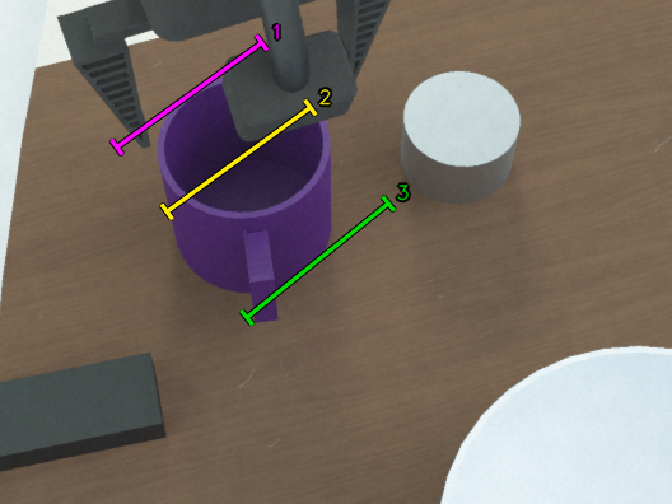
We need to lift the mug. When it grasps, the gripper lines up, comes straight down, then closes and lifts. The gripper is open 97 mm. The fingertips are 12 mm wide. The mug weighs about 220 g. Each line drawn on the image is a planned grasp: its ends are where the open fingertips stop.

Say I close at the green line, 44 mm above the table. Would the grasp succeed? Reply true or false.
true
